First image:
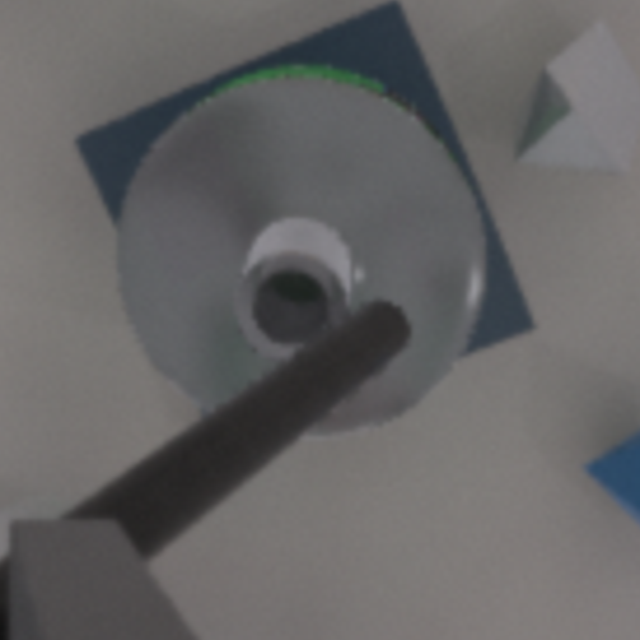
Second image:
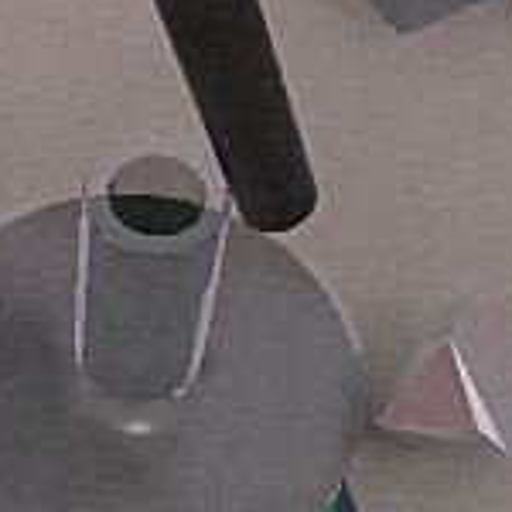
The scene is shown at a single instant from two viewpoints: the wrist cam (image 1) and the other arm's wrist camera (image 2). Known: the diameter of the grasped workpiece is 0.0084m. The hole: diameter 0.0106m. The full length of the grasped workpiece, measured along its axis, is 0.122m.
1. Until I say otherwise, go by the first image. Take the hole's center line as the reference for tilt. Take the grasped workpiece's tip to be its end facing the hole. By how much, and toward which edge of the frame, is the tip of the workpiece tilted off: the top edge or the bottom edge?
5° toward the top edge
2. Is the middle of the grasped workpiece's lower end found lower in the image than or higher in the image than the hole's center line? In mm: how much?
Lower, 0.9 mm
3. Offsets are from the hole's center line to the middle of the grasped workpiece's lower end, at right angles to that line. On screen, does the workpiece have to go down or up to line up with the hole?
Up
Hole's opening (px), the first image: (291, 308)
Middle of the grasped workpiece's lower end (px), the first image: (381, 330)
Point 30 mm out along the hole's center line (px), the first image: (280, 359)
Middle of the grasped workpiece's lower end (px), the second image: (277, 198)
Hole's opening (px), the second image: (157, 195)
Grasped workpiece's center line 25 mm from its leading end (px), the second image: (221, 40)
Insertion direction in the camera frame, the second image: [-0.03, 0.55, 0.83]
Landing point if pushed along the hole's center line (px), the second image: (271, 222)
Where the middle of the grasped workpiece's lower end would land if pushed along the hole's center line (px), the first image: (380, 323)
